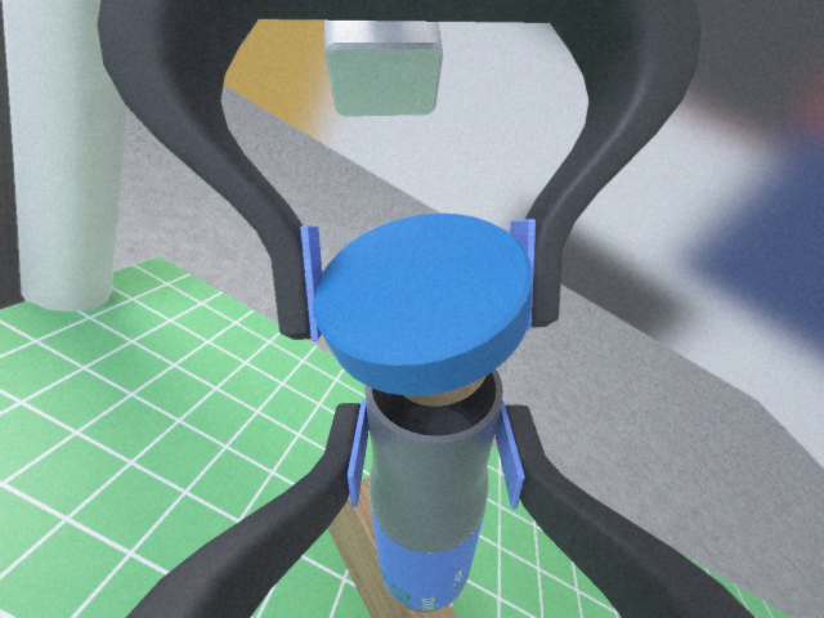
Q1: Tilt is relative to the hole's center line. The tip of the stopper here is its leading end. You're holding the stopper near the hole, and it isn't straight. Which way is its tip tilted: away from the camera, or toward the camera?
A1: away
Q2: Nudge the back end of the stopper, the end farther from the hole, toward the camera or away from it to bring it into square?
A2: Away from it
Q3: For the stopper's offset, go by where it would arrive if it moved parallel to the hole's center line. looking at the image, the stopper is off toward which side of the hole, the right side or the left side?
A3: the right side
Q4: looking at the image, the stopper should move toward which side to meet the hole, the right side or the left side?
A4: the left side
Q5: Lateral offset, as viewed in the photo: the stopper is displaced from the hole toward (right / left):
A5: Right
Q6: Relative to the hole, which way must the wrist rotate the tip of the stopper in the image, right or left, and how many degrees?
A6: Left, 10 degrees
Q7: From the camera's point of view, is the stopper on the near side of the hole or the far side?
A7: The far side.
